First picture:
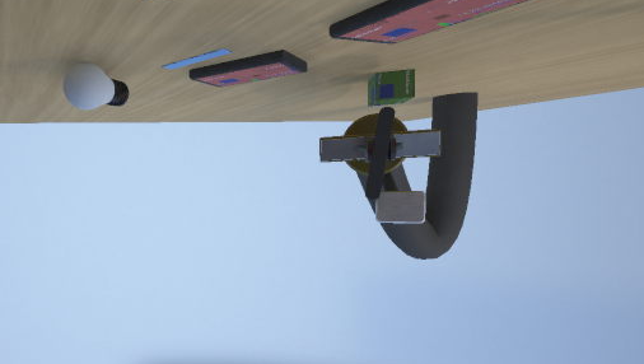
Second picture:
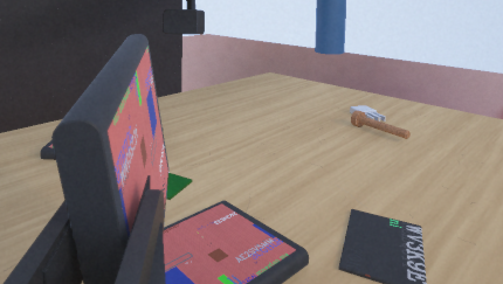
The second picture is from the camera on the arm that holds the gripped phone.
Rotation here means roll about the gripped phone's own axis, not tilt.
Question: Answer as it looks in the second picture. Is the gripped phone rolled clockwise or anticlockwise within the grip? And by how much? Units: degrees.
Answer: Anticlockwise, 9°
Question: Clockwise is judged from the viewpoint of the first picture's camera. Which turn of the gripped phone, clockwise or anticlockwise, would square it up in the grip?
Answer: Anticlockwise
